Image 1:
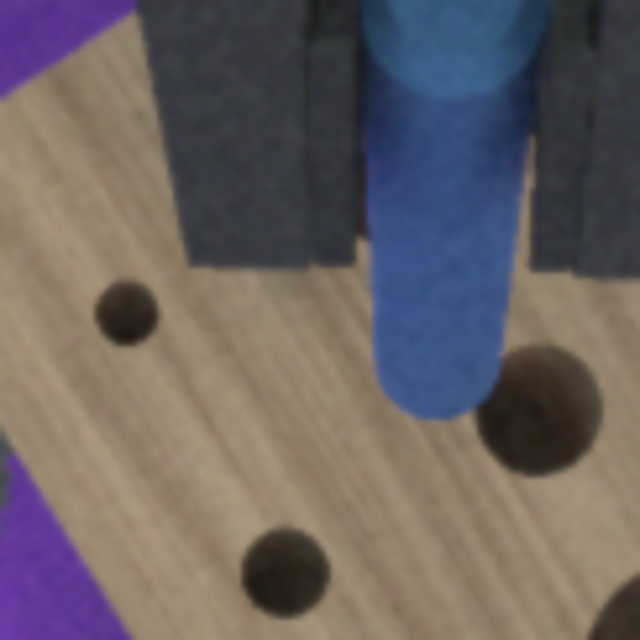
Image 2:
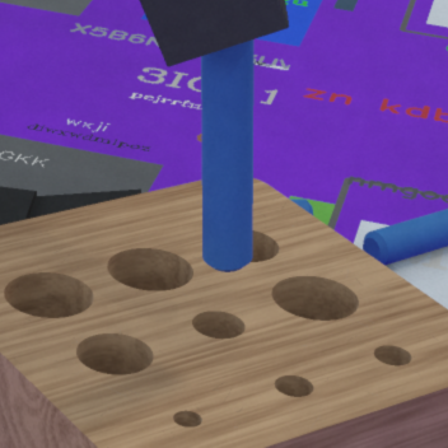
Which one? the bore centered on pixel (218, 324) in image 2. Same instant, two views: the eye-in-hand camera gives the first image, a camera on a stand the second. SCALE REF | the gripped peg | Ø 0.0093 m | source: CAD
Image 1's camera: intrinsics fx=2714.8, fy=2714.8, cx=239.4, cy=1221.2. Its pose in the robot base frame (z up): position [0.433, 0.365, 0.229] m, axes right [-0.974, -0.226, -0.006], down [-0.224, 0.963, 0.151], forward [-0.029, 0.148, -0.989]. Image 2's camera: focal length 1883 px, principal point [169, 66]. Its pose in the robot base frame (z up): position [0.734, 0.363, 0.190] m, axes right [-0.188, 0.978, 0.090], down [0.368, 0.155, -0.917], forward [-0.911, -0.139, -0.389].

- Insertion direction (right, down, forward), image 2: [-0.09, 0.92, 0.39]

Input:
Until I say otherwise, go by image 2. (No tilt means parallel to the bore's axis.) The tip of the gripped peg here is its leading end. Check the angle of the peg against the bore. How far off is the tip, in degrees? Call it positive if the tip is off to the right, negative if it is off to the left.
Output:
+6°

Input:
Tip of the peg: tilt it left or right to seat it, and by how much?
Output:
Left by 6°
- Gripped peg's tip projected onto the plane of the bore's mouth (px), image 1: [421, 400]

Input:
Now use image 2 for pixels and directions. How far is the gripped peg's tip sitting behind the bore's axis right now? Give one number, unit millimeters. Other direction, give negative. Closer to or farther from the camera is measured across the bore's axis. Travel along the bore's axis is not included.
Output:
-9.5

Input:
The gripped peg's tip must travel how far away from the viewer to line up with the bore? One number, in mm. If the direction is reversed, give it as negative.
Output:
9.5
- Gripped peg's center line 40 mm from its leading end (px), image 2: [227, 70]
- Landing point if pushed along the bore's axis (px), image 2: [217, 350]
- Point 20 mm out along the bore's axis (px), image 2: [229, 233]
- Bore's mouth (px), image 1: [538, 410]
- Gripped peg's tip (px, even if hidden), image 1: [437, 361]
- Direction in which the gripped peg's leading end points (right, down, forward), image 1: [0.06, -0.04, 1.00]
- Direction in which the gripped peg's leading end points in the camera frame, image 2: [0.01, 0.90, 0.44]
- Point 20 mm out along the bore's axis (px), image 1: [566, 371]
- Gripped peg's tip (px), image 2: [227, 262]

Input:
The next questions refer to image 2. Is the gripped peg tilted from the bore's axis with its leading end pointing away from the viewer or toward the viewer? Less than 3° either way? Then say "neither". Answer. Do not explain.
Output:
Away

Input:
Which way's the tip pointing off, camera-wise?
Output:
Away from the camera.

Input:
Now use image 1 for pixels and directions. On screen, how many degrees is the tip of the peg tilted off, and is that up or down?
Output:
6°, down

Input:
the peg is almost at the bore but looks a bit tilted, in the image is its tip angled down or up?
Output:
its tip is angled down.
